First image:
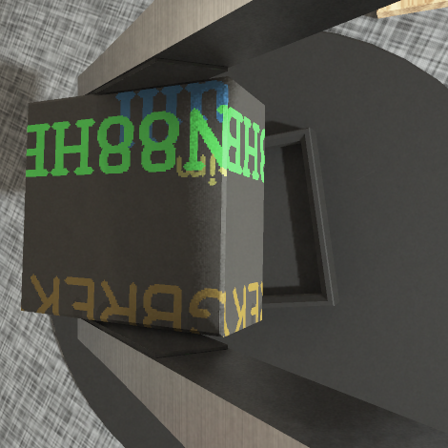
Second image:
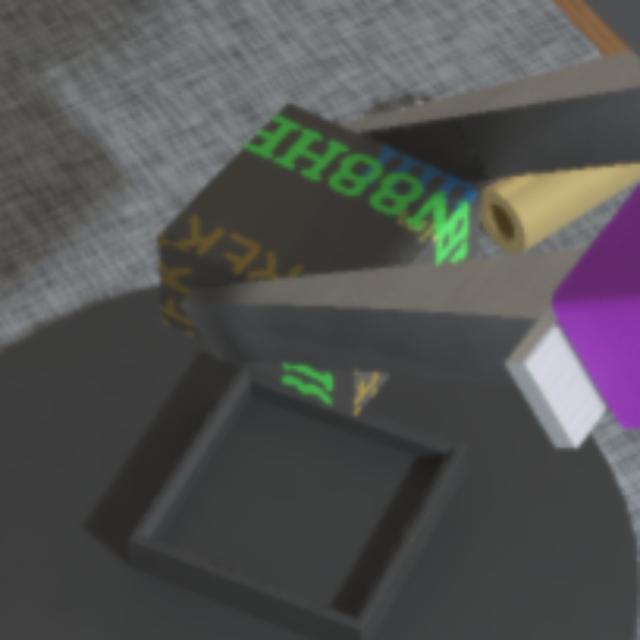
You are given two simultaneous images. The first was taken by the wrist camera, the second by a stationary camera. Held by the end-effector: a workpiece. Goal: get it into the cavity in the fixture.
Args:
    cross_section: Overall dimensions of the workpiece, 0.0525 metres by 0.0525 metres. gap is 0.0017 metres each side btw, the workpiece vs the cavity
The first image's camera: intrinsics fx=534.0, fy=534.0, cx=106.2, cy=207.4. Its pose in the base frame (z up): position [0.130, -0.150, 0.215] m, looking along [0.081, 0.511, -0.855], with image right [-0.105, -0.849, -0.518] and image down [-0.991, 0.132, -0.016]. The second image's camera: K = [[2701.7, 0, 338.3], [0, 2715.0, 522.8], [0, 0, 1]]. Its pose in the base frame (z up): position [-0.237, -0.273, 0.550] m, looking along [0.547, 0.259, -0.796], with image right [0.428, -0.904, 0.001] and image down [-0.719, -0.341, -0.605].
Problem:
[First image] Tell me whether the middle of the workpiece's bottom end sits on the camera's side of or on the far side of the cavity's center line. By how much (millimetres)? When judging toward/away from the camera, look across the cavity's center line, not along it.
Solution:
camera's side, 3.3 mm

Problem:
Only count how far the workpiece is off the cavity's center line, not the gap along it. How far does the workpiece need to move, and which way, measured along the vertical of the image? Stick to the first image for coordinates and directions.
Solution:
4.7 mm toward the bottom

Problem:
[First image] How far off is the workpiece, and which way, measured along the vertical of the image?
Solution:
4.7 mm toward the top

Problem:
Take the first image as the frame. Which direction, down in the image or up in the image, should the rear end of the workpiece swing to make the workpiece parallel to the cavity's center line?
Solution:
down

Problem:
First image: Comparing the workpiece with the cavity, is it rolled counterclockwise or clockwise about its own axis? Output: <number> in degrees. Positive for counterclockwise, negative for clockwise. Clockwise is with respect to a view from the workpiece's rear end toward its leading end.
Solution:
-8

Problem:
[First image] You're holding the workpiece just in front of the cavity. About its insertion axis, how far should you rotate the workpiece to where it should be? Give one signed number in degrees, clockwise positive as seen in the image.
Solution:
-8°
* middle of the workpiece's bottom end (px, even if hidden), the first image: [167, 211]
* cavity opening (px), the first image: [234, 225]
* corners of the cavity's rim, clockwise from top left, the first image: [160, 166], [299, 140], [320, 295], [175, 302]
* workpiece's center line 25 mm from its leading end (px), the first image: [120, 206]
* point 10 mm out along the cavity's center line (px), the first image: [225, 226]
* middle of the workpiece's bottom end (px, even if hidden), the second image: [319, 300]
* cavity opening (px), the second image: [299, 490]
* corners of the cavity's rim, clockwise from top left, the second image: [249, 376], [447, 448], [353, 612], [149, 532]
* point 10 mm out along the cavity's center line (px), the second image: [299, 465]
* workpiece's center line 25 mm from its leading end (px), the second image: [321, 222]
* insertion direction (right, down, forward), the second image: [0.00, 0.60, 0.80]
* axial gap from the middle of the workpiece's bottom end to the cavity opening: 68.1 mm
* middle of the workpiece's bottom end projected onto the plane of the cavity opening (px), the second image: [321, 483]
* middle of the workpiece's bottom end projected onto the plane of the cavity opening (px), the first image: [242, 213]
